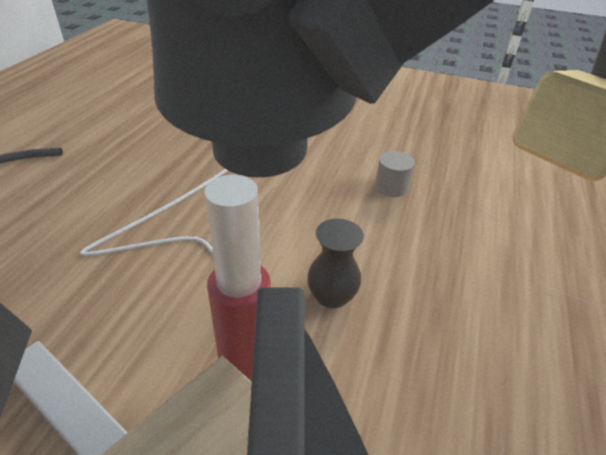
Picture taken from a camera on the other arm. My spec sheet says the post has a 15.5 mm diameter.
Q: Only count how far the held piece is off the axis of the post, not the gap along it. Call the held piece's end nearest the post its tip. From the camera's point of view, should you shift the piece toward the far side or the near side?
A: The far side
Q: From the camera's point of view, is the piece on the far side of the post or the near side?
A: The near side
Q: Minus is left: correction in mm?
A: -7.9 mm
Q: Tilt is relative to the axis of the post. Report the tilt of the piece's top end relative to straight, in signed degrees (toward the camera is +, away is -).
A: +5°
